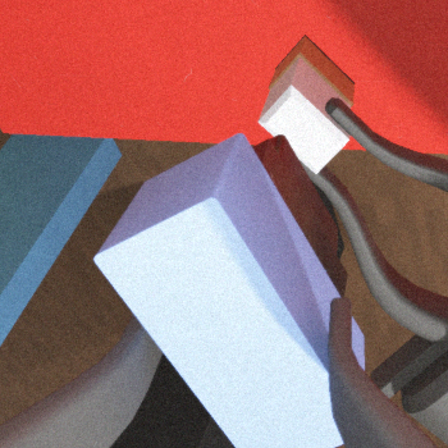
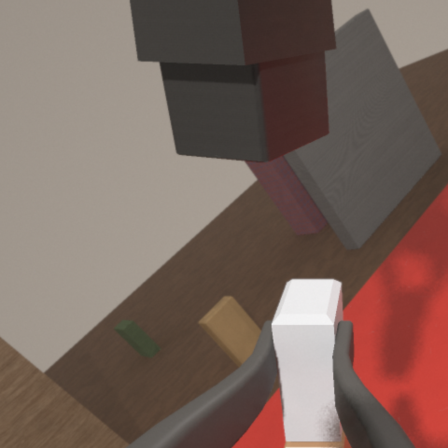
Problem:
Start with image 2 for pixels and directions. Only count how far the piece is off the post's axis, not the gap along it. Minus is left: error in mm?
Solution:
-8.6 mm
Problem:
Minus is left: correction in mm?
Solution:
8.6 mm
